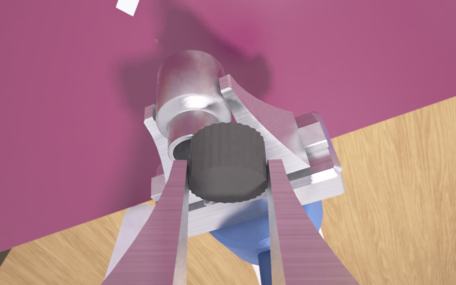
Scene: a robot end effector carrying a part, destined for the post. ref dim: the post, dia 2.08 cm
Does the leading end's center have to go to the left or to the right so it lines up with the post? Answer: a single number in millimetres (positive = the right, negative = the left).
-11.8
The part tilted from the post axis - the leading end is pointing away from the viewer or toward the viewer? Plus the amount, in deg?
toward, 4°
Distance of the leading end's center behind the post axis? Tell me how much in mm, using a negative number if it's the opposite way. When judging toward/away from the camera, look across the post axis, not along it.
-5.8
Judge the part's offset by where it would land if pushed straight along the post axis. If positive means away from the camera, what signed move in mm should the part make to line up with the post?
+5.8 mm
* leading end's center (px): (227, 144)
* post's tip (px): (195, 153)
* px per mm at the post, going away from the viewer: 1.6
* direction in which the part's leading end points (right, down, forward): [-0.01, -0.82, 0.57]
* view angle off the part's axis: 56°
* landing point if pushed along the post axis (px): (226, 140)
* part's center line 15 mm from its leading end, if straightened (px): (232, 180)
